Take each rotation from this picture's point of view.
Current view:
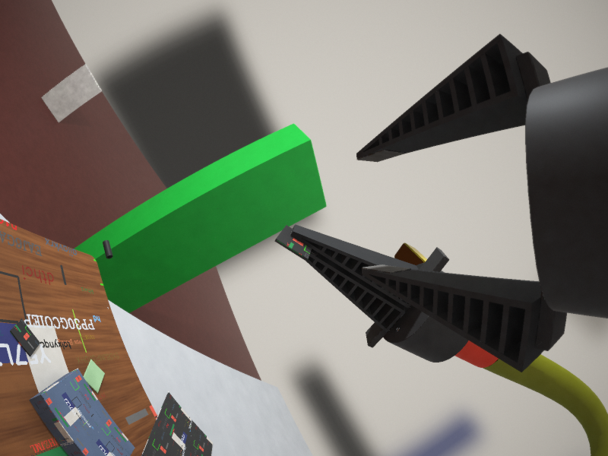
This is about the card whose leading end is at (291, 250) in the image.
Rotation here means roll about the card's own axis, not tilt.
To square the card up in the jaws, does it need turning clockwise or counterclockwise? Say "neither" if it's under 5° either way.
neither
